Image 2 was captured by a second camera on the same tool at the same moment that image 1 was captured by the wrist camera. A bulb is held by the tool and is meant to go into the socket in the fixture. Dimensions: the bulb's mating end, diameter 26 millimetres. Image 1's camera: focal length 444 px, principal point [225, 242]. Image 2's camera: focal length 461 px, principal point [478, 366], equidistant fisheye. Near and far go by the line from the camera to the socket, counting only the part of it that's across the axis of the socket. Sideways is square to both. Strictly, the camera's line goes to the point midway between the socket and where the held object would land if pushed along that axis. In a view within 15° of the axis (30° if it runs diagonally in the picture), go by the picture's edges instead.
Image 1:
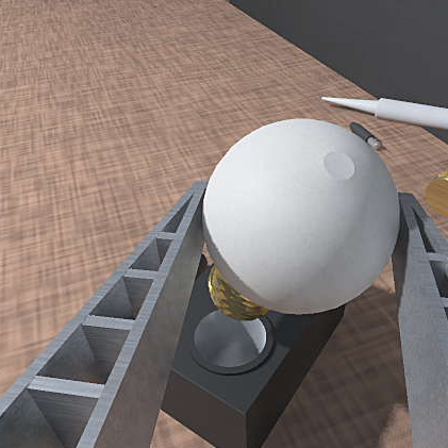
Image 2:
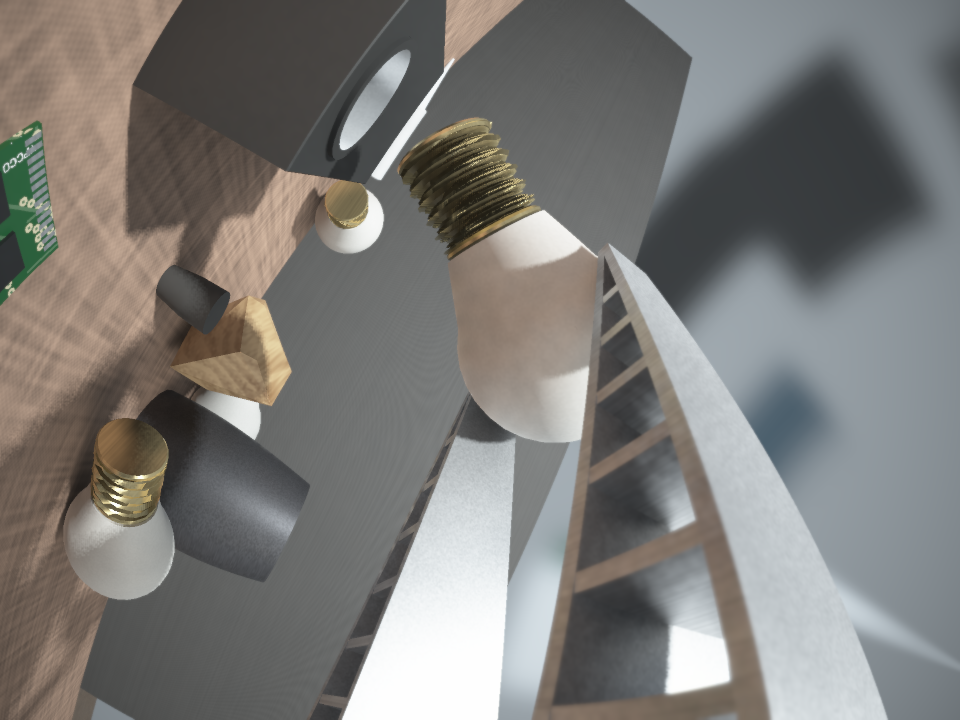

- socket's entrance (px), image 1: [230, 335]
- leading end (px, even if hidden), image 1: [242, 287]
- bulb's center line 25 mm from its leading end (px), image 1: [262, 261]
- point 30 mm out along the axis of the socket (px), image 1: [226, 279]
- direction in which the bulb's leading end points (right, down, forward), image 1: [-0.21, 0.40, 0.89]
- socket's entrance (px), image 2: [375, 99]
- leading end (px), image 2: [442, 145]
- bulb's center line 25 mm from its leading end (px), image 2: [493, 233]
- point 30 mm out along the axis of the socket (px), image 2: [487, 171]
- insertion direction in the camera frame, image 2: [-0.82, -0.51, -0.26]
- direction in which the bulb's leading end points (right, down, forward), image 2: [-0.49, -0.86, -0.16]
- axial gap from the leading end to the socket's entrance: 17.8 mm
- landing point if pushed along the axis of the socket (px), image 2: [381, 107]
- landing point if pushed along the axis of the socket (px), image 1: [243, 318]
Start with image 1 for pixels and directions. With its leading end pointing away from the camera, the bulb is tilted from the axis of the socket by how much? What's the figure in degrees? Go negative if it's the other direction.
+25
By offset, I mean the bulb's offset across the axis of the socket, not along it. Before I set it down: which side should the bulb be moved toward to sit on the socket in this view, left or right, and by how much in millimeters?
Left, 5.4 millimeters
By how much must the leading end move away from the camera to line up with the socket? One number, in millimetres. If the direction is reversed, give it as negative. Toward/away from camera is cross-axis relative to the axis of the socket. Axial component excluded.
-7.6
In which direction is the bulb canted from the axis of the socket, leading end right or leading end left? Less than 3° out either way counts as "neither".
left
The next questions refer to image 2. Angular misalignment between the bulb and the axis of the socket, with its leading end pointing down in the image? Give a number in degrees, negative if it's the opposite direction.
-25
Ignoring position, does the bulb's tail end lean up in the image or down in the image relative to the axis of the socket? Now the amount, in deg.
down, 25°
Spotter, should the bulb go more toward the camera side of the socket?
Yes
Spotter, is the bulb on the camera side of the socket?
No
